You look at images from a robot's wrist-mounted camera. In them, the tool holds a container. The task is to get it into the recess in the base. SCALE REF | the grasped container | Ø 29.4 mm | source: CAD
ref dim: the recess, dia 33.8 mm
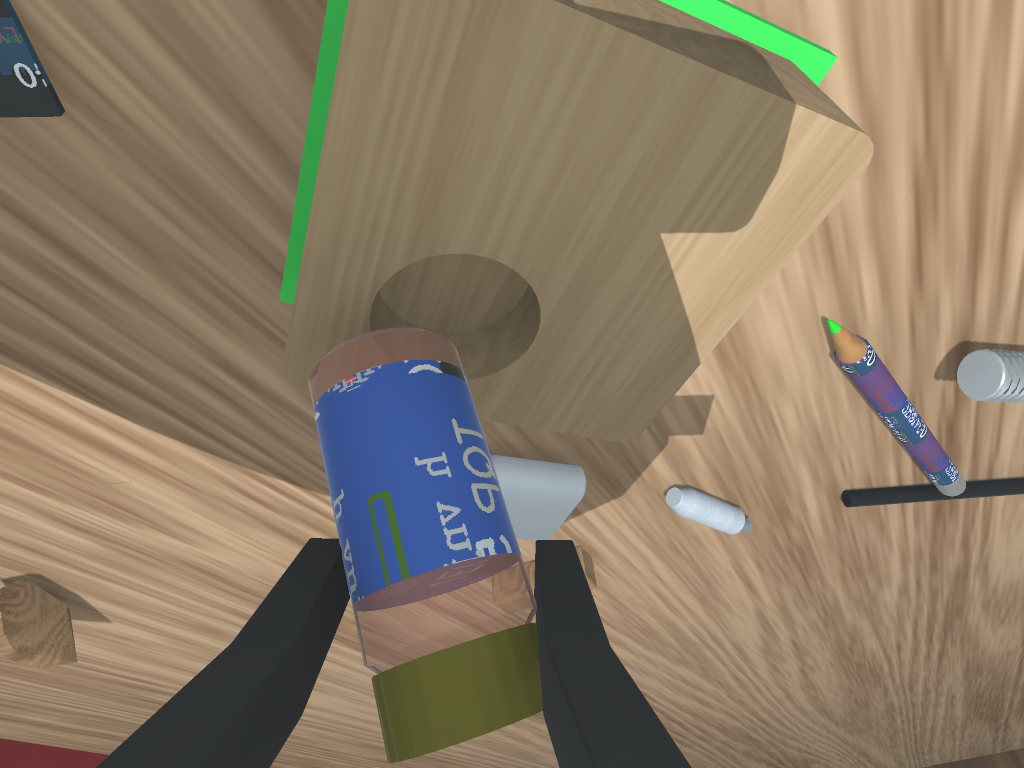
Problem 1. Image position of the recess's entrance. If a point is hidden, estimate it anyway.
x=456, y=323
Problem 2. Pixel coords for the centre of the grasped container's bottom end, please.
x=383, y=363
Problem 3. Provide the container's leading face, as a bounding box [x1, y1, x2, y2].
[317, 327, 445, 394]
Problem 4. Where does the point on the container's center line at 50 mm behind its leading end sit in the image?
x=448, y=619
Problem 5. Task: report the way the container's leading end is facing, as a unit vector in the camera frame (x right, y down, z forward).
[-0.30, -0.87, 0.40]
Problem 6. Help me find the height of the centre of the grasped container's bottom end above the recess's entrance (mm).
5 mm
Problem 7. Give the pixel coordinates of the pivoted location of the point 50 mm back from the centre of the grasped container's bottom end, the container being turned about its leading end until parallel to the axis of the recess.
x=371, y=610
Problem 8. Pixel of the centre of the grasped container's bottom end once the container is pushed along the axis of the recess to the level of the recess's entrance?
x=384, y=346
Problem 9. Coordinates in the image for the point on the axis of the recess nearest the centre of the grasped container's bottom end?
x=457, y=339
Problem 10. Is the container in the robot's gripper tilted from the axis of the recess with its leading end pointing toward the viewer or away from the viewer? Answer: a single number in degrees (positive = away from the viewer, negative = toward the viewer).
-16
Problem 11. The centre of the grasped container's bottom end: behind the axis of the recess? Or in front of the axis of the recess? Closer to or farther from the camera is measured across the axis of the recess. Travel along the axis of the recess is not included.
Behind
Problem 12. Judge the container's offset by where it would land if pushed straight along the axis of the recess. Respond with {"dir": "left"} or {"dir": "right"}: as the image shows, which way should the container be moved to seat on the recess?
{"dir": "right"}
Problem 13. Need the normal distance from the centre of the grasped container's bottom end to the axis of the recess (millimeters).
16 mm
